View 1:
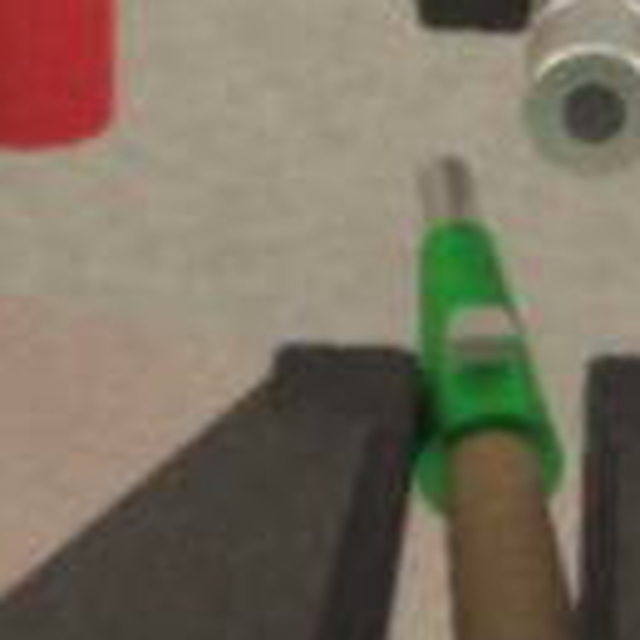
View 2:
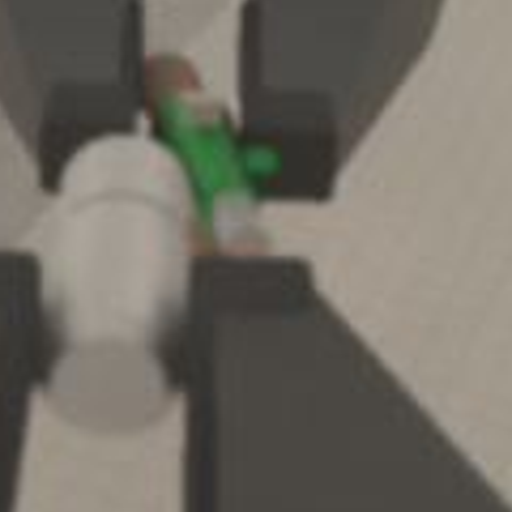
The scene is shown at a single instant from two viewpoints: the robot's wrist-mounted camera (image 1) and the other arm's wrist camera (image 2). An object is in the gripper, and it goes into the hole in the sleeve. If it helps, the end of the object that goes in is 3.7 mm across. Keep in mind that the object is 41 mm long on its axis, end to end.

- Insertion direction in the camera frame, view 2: [-0.01, 0.32, -0.95]
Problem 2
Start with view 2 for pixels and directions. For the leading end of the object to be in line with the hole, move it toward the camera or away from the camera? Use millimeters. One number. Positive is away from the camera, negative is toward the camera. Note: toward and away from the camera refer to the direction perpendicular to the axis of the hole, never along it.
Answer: -4.7
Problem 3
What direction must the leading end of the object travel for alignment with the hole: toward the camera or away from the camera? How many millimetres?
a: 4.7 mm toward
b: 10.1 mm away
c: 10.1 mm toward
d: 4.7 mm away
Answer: a
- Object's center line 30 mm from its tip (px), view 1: (499, 528)
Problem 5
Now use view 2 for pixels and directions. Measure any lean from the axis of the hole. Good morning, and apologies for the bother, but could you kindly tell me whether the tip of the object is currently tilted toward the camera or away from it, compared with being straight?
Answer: Toward
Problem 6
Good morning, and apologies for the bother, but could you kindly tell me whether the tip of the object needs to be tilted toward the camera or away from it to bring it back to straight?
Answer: Away
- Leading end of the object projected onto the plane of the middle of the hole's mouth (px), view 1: (447, 176)
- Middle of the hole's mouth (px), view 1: (593, 114)
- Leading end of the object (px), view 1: (446, 180)
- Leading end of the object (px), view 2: (248, 246)
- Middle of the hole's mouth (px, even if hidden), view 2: (125, 190)
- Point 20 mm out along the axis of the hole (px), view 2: (136, 70)
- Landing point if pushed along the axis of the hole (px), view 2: (248, 250)
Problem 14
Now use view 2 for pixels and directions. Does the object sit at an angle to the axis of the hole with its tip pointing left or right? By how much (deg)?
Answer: Right, 9.8°
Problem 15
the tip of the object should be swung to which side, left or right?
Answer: left
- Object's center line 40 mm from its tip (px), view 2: (167, 88)
